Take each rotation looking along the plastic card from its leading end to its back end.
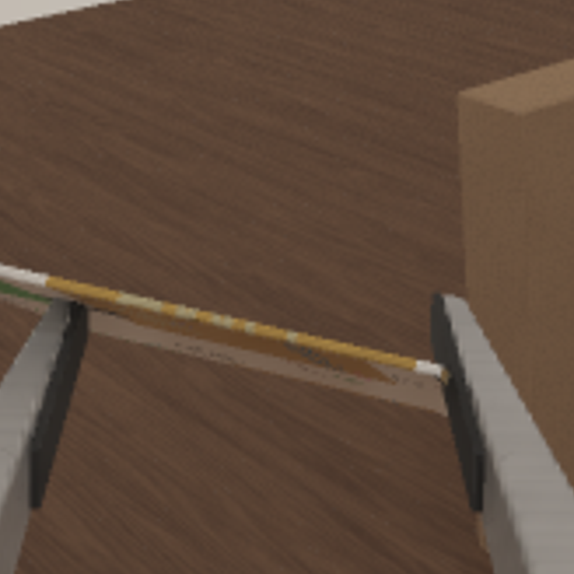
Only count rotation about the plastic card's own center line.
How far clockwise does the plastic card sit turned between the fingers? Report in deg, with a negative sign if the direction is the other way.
-13

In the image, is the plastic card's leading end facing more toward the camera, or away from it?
Away
